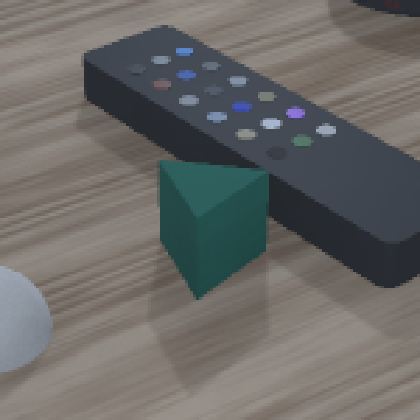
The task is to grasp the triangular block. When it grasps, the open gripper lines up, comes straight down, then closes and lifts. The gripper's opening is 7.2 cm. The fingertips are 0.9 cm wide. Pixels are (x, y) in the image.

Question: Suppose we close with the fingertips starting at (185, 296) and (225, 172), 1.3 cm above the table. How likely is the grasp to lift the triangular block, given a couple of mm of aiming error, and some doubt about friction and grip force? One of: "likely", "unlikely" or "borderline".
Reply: likely
